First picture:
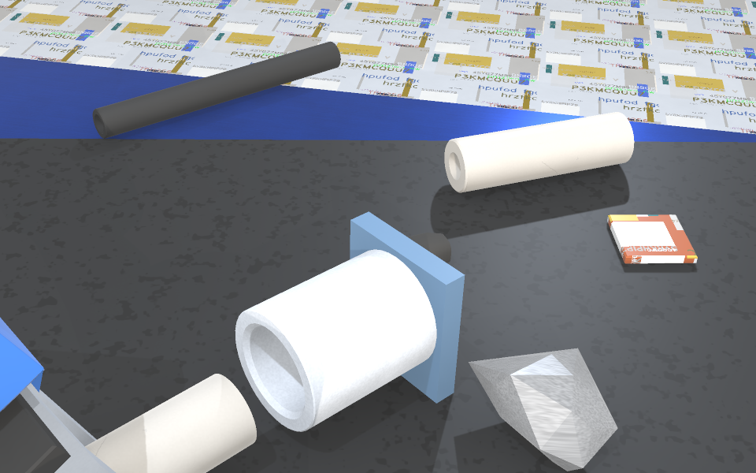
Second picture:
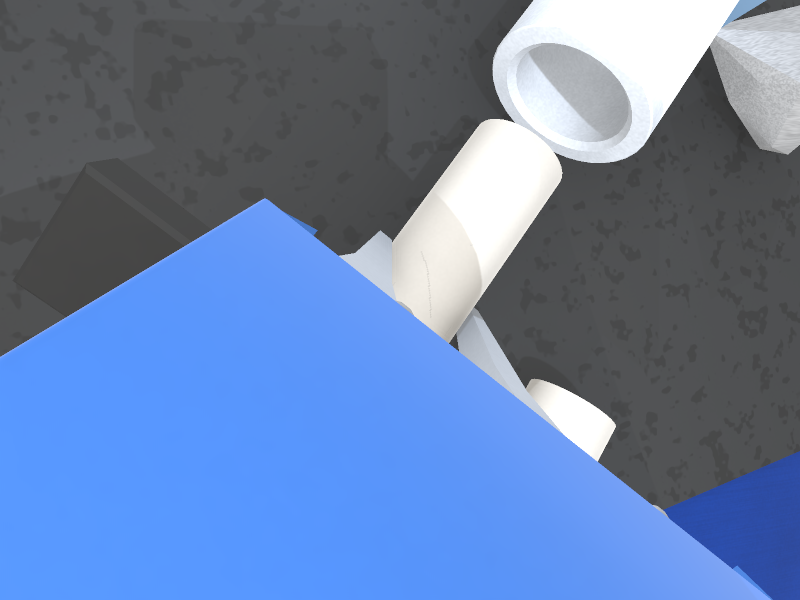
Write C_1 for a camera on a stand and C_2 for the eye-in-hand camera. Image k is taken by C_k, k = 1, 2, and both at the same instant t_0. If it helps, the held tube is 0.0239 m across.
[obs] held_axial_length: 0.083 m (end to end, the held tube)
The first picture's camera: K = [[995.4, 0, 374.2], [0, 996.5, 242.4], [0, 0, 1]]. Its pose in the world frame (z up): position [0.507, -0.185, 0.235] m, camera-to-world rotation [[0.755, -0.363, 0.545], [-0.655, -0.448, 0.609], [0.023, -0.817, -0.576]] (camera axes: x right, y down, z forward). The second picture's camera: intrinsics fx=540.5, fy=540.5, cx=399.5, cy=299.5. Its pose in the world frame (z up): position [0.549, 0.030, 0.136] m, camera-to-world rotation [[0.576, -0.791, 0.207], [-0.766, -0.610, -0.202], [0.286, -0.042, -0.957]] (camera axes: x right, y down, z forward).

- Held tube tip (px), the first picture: (233, 409)
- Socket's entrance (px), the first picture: (272, 371)
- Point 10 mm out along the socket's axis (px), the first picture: (245, 386)
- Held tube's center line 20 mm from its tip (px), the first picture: (176, 442)
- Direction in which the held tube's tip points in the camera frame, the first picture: [0.75, -0.40, 0.53]
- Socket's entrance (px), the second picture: (565, 101)
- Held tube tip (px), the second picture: (517, 155)
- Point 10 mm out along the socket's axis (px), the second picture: (543, 132)
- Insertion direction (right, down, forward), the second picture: [0.58, -0.79, 0.21]
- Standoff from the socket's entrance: 14.9 mm
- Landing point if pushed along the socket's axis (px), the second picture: (549, 111)
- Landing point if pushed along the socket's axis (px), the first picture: (273, 387)
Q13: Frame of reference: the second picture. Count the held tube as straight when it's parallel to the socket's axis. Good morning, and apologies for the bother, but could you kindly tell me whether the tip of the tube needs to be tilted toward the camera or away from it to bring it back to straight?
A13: Away
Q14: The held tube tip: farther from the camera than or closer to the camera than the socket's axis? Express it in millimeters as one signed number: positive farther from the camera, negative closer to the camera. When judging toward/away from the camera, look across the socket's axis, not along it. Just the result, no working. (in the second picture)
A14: 6.4
